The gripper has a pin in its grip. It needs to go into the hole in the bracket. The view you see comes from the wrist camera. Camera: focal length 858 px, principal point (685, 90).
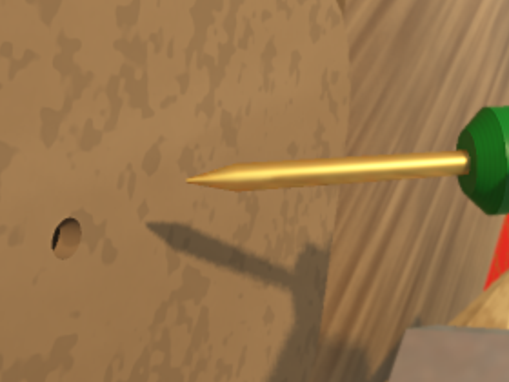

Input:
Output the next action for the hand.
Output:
Swing the pin's tail end 10° toward the bottom of the picture and 31° to the near side, pivoting on its tip. Shift the pin 4.9 mm toward the bottom of the picture and 2.1 mm to the near side. Then push it straight in.

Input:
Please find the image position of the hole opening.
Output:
(67, 238)

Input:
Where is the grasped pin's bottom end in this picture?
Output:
(186, 180)

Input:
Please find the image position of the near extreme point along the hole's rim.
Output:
(52, 238)

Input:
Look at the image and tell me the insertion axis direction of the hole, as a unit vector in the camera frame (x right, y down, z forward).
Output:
[-1.00, -0.06, -0.01]

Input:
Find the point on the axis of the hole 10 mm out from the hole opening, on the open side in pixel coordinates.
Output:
(201, 247)

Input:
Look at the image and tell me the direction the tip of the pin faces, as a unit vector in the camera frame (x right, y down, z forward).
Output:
[-0.84, 0.02, -0.54]

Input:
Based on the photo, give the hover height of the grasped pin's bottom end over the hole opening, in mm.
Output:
6.9 mm

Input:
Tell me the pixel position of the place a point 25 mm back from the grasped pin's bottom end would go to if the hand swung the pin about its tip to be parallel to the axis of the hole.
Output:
(506, 201)

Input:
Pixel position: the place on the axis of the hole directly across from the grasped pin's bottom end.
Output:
(159, 244)

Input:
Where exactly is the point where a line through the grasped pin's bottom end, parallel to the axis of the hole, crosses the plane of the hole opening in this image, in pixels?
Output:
(97, 175)

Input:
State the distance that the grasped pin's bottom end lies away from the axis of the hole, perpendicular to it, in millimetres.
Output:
5.3 mm
